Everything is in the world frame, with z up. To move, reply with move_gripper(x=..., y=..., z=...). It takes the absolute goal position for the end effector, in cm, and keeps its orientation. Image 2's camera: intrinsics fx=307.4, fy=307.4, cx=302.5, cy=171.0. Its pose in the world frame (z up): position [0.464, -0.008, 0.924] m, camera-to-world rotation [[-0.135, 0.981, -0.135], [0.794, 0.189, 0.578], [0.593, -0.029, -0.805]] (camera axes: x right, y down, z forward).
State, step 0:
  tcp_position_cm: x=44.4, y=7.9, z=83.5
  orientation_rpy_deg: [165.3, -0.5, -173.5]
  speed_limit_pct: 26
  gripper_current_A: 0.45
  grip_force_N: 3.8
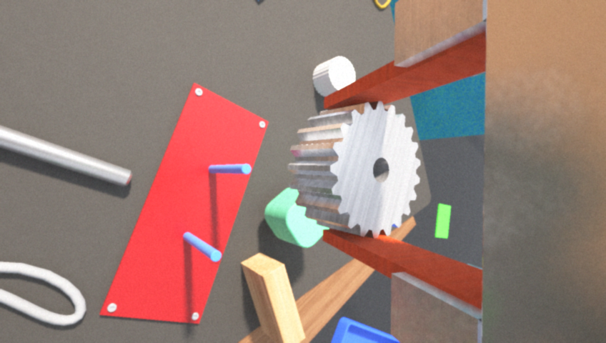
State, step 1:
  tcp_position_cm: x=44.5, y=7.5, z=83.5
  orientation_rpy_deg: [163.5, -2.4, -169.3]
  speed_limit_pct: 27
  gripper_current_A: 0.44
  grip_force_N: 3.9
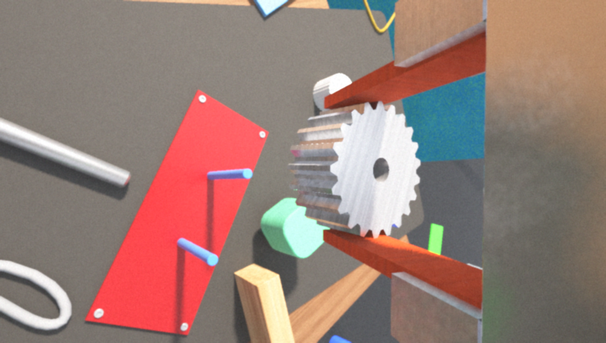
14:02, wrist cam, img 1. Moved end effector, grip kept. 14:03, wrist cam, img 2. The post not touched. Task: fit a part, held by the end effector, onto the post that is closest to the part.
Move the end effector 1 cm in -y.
move_gripper(x=44.5, y=6.5, z=83.5)
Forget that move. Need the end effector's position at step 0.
x=44.4, y=7.9, z=83.5
